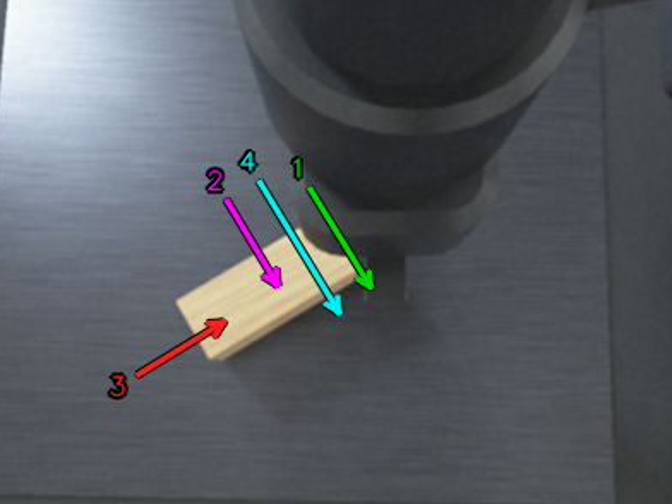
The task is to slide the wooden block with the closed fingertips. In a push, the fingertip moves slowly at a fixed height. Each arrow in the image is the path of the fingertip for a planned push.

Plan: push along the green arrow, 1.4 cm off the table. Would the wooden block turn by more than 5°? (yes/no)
yes
